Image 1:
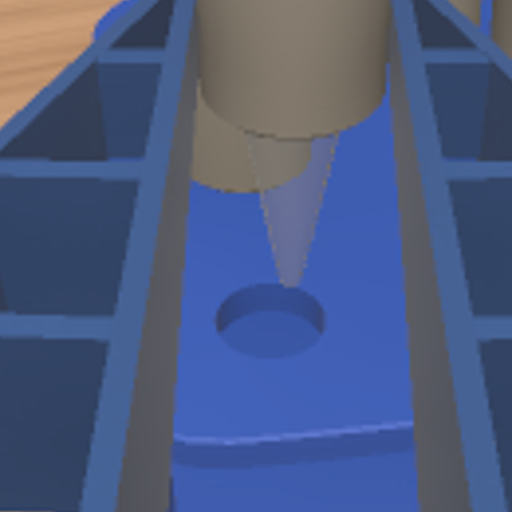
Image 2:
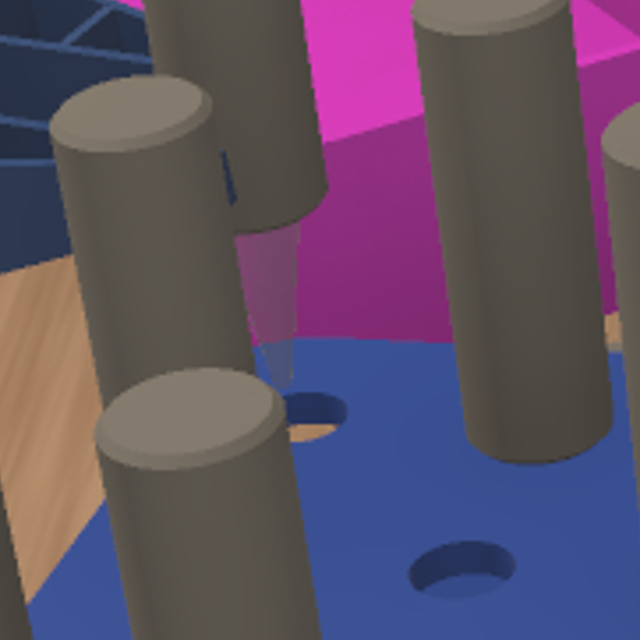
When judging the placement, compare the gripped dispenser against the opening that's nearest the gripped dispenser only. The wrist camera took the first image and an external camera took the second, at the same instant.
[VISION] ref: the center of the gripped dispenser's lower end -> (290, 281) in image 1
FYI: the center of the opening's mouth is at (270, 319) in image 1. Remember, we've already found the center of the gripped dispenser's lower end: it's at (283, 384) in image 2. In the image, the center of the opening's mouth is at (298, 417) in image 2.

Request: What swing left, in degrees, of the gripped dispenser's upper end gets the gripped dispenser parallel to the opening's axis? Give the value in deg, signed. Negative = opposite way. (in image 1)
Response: 0
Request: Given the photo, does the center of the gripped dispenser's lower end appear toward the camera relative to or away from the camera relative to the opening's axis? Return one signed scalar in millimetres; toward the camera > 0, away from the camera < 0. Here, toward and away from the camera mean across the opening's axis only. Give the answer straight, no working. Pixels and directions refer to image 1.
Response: 0.1
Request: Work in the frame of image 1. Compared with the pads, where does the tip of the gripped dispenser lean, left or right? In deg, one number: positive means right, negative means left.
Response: -1
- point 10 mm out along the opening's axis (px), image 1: (270, 251)
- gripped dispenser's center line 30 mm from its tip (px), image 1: (293, 41)
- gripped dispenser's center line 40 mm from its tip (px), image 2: (234, 80)
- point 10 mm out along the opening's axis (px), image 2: (287, 345)
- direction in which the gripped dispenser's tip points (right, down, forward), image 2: [0.12, 0.83, 0.54]
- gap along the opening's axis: 5.8 mm
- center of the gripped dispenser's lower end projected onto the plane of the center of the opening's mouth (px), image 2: (290, 425)
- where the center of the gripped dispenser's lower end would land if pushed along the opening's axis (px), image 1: (290, 320)
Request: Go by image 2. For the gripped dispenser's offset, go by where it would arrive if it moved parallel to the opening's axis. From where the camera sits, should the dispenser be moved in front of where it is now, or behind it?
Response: behind
